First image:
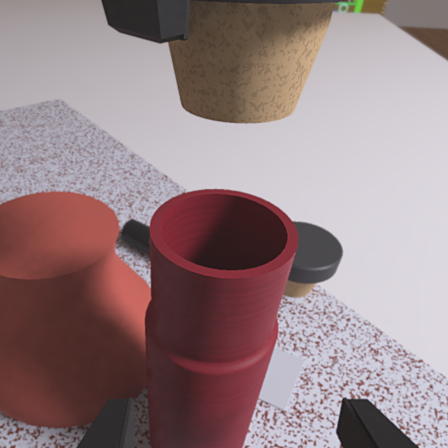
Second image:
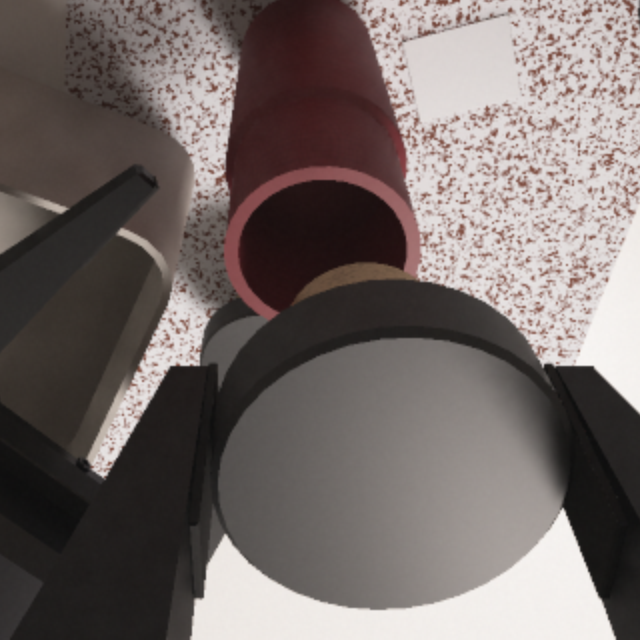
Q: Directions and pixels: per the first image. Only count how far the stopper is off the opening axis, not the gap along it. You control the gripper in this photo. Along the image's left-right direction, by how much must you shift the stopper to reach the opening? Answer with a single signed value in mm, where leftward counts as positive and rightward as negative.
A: -0.6 mm
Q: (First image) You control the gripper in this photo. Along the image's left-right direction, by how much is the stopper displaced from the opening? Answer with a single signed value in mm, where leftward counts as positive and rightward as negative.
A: +0.6 mm
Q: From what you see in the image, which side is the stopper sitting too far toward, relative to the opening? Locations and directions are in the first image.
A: The left
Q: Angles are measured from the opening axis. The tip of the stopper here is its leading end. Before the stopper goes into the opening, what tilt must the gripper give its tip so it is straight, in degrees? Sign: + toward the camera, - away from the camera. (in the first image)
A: -4°
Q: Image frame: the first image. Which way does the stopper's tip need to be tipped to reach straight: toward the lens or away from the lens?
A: Away from the lens, by 4°.
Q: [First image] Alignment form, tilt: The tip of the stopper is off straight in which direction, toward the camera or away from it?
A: The tip is off straight by 4° toward the camera.
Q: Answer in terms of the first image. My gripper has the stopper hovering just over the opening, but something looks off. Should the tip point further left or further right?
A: Further left.
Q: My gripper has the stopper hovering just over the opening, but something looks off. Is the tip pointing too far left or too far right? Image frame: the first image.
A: Too far right.
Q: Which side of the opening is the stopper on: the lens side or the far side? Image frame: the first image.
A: the far side
